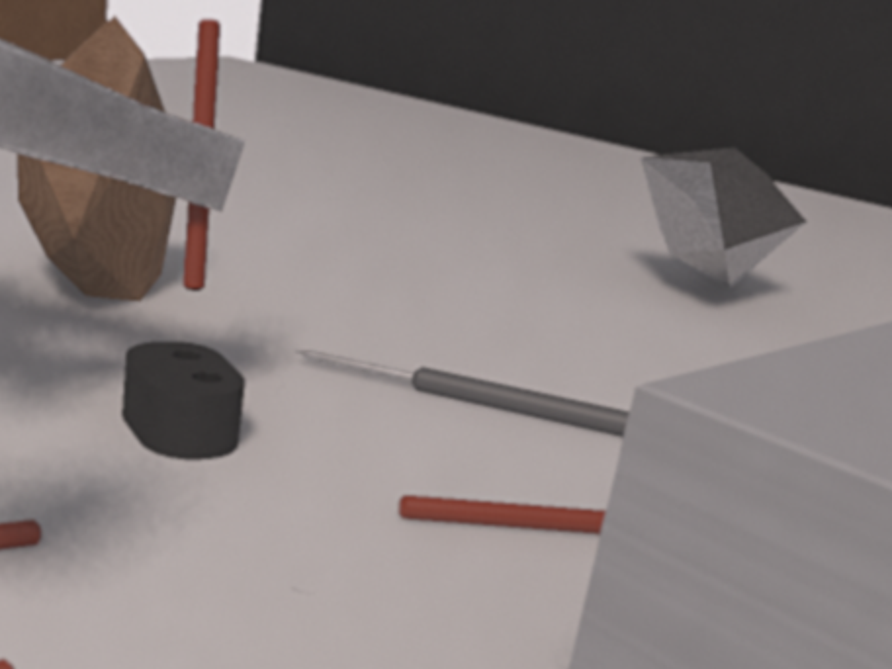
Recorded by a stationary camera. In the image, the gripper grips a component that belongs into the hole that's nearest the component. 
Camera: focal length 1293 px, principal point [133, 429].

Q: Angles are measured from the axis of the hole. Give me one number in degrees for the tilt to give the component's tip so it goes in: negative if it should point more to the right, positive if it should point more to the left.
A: +2°

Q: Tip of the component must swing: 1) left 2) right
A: 1

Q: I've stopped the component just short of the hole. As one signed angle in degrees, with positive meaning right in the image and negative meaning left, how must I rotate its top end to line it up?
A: 2°

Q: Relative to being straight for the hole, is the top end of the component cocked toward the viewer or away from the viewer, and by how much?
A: Away from the viewer, 9°
